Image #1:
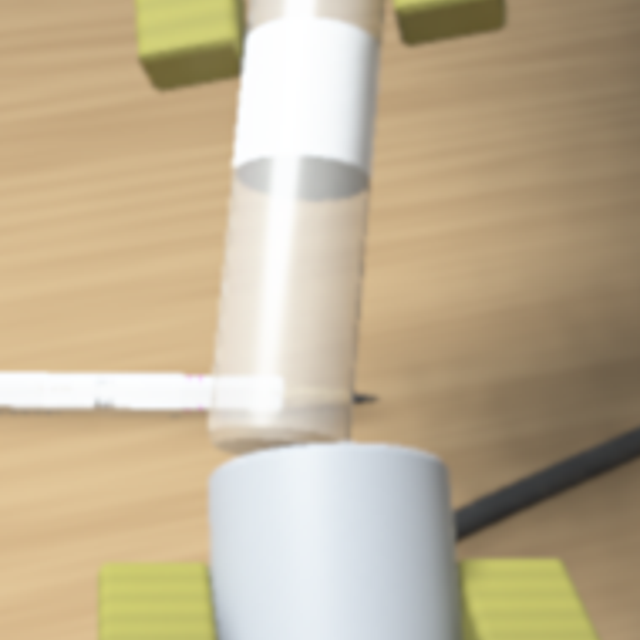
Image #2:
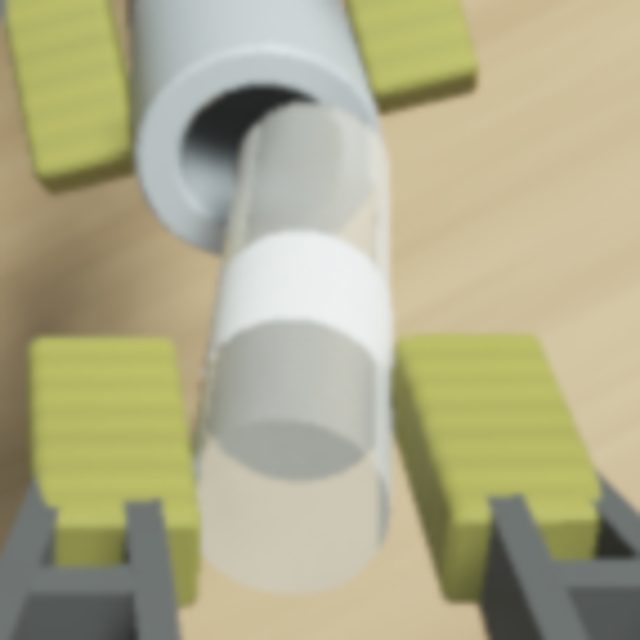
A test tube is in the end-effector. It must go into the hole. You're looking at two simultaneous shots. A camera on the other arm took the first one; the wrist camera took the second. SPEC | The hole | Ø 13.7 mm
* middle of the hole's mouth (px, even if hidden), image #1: (327, 474)
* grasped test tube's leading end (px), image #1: (277, 451)
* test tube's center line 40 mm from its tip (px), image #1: (314, 36)
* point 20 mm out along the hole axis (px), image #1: (315, 264)
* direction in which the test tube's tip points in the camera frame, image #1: [-0.11, 0.97, -0.21]
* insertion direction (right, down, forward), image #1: [0.01, 0.95, -0.31]
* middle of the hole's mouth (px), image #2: (259, 158)
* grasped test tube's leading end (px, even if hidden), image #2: (313, 168)
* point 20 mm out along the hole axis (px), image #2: (282, 279)
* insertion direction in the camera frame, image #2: [0.02, -0.45, 0.89]
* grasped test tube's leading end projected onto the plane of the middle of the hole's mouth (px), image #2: (310, 155)
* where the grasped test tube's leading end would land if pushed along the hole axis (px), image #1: (278, 477)

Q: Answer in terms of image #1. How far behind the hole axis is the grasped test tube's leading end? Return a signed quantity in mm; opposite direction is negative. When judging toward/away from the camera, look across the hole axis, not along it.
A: 0.3

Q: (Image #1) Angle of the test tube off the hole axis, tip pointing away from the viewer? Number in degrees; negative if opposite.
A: 5

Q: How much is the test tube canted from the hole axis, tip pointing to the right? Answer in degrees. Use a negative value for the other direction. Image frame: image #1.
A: -8

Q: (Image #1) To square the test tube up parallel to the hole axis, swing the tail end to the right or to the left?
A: left
